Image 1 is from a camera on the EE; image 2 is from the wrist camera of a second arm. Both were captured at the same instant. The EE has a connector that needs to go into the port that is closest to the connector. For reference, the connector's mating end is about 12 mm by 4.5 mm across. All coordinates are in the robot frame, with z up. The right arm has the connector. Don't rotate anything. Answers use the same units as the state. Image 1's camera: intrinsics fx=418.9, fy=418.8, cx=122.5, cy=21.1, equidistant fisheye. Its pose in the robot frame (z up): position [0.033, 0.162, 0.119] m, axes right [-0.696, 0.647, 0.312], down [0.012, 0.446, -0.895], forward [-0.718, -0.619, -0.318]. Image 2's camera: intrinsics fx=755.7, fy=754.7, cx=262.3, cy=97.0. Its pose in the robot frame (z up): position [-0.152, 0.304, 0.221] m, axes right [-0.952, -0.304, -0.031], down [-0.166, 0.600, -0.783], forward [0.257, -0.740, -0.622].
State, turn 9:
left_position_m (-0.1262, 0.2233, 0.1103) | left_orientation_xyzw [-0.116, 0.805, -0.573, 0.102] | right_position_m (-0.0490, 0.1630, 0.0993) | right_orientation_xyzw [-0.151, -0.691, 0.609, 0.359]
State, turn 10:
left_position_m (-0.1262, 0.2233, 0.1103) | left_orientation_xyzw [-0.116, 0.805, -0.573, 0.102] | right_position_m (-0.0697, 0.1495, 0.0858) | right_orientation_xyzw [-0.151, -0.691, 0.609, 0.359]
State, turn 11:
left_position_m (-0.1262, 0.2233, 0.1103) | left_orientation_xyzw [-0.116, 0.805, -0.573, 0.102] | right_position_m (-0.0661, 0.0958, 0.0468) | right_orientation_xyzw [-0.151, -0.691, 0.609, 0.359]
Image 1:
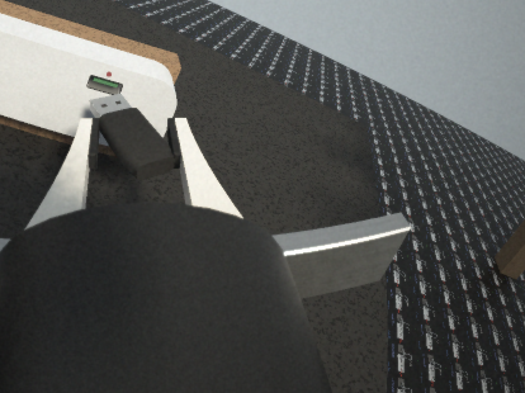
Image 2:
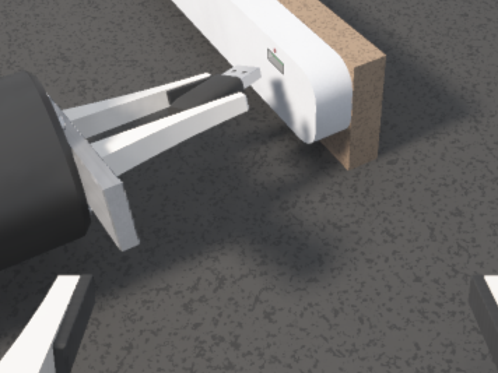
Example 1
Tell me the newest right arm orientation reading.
[-0.151, -0.691, 0.609, 0.359]

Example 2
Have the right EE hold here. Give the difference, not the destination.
(0.0000, 0.0000, 0.0000)

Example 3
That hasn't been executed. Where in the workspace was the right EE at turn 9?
(-0.0490, 0.1630, 0.0993)

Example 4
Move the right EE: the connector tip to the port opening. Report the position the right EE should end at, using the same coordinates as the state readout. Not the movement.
(-0.0739, 0.0865, 0.0465)
